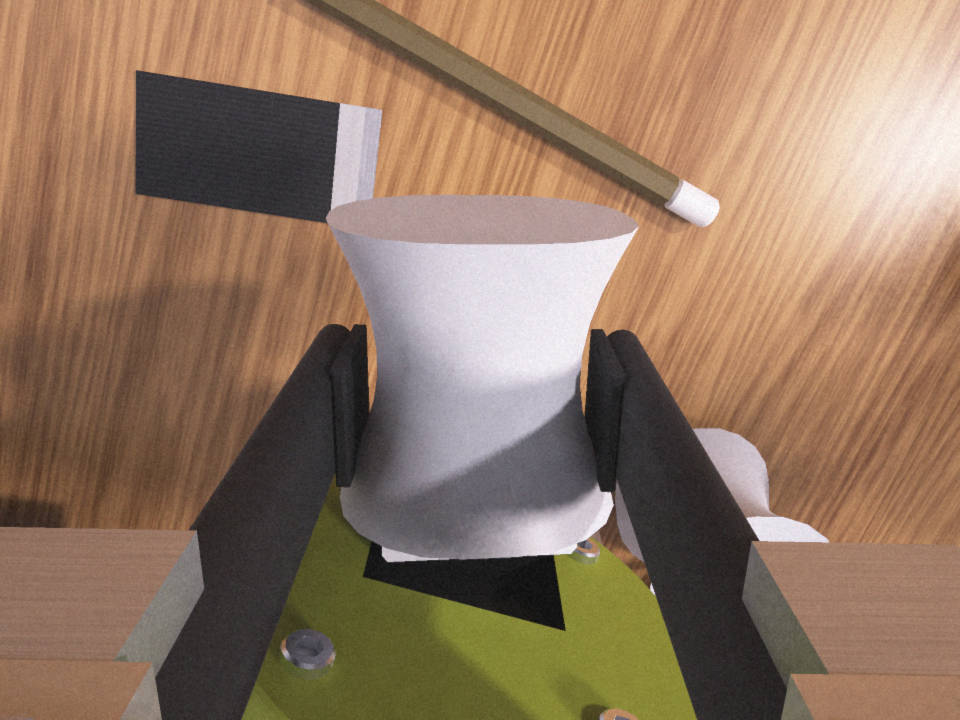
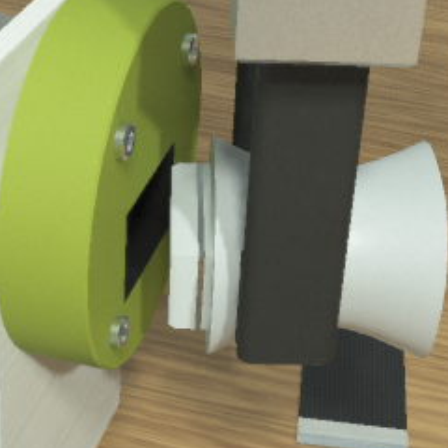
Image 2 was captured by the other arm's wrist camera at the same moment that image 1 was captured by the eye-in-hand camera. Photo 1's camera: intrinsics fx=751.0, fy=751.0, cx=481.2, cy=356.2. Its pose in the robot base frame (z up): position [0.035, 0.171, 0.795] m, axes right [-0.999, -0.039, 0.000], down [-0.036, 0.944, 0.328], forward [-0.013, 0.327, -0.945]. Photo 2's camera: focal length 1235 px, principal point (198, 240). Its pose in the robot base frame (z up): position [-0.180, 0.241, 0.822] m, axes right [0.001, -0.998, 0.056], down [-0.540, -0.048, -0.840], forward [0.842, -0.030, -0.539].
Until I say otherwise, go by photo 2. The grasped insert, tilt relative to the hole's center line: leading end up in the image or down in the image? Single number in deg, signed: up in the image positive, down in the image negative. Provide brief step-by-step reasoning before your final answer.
Leading end at (169, 243)
50 mm back along its center line: (411, 249)
If it were straight, that would be at (412, 292)
The difference has a component of 42.3 px up in the image
At about 4.95 px/mm, that's 42.3 / 4.95 = 8.5 mm
Its back end leans asin(8.5 / 50) = 10° that way, so its leading end points down in the image
=> -10
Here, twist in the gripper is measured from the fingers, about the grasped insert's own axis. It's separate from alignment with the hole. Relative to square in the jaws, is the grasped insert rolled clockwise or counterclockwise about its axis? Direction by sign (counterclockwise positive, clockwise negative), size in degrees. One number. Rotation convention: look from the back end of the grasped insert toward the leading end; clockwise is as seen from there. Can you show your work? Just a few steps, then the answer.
Across its leading end, its midline runs from (168, 277) to (171, 208)
Square in the fingers, that would run from (168, 280) to (171, 205)
So it's rolled about 6° counterclockwise
=> 6
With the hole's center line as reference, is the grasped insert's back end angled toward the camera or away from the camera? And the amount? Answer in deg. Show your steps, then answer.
If it were straight, the grasped insert would be seen about 77° from end-on
It's seen about 91° from end-on
Its back end leans 91 - 77 = 14° away from the camera, so its leading end points toward the camera
=> Away, 14°
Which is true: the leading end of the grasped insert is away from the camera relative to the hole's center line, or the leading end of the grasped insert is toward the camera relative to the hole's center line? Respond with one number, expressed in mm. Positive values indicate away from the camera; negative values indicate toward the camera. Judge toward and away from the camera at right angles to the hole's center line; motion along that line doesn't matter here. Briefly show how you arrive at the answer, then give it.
Photo 2: leading end at (169, 243), hole at (150, 219)
Photo 1: leading end at (474, 525), hole at (466, 564)
Let g be the gap along the axis, d the offset away from photo 2's camera, and s the offset downward in photo 2
s ≈ 4.0 mm
In photo 2 it looks 4.9 mm out along the axis: 0.97 g + 0.24 d = 4.9
In photo 1 it looks -1.0 mm across the axis (right is positive): -0.92 d + 0.39 s = -1.0
Solving: g = 4.4 mm, d = 2.8 mm
=> 2.8
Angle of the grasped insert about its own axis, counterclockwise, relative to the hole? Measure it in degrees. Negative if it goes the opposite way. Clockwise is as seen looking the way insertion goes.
6
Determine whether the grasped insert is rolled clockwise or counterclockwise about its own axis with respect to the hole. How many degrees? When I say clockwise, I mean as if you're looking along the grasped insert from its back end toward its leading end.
Counterclockwise, 6°
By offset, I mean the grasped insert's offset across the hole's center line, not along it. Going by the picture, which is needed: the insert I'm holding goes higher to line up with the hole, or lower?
higher
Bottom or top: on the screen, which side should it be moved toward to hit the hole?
top
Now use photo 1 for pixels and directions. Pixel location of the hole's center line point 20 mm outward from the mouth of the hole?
(505, 459)
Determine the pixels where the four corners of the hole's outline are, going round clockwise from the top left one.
(380, 505), (553, 553), (565, 631), (362, 576)
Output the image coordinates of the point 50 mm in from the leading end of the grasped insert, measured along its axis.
(480, 230)
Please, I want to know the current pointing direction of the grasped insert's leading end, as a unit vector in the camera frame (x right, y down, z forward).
[-0.02, 0.94, 0.34]
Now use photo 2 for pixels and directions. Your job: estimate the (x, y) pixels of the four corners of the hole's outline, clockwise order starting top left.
(174, 140), (170, 224), (123, 304), (126, 215)
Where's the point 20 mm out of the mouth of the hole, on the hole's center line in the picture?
(245, 238)
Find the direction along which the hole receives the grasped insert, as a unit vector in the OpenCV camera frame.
[-0.96, -0.19, 0.20]
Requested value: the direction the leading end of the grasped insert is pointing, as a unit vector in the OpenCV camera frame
[-1.00, -0.02, -0.04]
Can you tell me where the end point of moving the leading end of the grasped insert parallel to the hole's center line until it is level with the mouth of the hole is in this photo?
(149, 239)
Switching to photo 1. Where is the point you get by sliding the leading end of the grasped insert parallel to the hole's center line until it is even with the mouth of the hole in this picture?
(467, 547)
